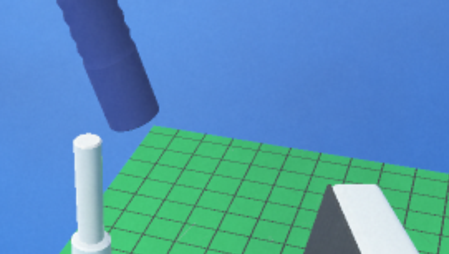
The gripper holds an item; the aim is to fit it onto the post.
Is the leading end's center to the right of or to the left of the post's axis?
Right
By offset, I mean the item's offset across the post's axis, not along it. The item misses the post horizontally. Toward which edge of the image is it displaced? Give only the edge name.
right
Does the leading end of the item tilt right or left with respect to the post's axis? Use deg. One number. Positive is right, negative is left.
20
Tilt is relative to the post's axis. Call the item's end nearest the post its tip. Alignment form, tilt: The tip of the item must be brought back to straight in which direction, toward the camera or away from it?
The tip must be brought back 3° away from the camera.
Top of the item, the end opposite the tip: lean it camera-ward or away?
Camera-ward
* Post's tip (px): (87, 139)
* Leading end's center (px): (134, 117)
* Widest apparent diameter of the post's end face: 24 px
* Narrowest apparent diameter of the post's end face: 12 px
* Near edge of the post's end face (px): (87, 146)
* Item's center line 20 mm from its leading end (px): (108, 51)
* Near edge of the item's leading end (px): (135, 129)
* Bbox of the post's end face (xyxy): [75, 133, 99, 145]
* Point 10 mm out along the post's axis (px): (86, 107)
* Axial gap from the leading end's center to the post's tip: 0.65 cm
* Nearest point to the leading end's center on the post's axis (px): (86, 119)
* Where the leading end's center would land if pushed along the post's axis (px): (134, 138)
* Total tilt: 20°
